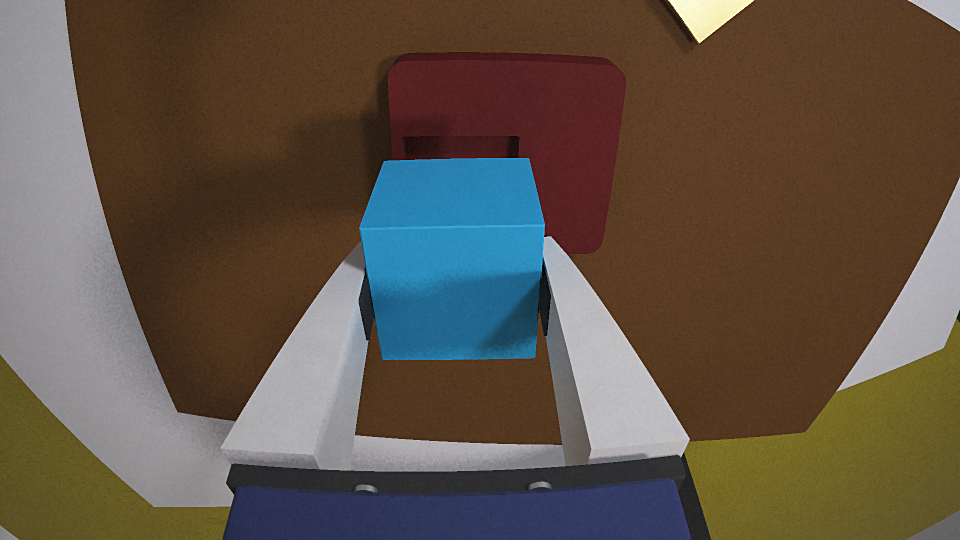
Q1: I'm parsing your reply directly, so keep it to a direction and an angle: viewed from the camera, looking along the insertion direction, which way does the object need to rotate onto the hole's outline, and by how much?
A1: clockwise 2°
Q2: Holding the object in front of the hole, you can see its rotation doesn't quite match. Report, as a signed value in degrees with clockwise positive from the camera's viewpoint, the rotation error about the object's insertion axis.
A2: -2 degrees
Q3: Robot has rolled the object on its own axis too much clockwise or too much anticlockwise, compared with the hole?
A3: anticlockwise
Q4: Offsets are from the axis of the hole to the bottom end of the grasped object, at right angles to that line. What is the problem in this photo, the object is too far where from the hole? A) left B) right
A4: A
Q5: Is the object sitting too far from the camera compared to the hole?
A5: No
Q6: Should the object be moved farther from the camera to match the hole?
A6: Yes
